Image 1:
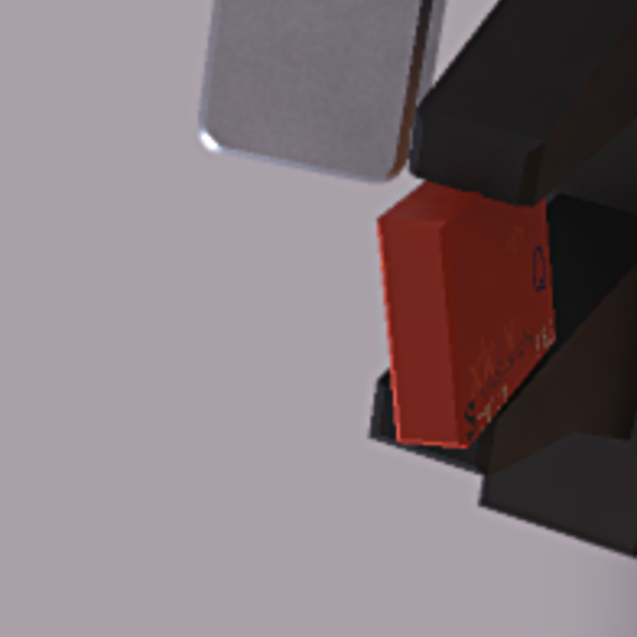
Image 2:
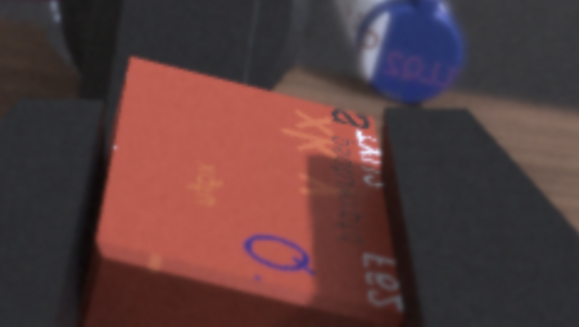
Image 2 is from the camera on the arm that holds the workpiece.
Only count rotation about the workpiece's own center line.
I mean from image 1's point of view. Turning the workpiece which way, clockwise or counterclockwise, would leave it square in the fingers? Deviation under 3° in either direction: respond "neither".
Clockwise

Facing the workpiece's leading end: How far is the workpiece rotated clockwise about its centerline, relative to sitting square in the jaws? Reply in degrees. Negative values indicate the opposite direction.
-13.9

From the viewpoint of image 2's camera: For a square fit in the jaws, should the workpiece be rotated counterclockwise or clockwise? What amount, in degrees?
13.9° counterclockwise

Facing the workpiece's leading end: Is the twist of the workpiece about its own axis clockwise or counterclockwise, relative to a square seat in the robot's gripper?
Counterclockwise

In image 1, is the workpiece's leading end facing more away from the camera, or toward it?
Toward
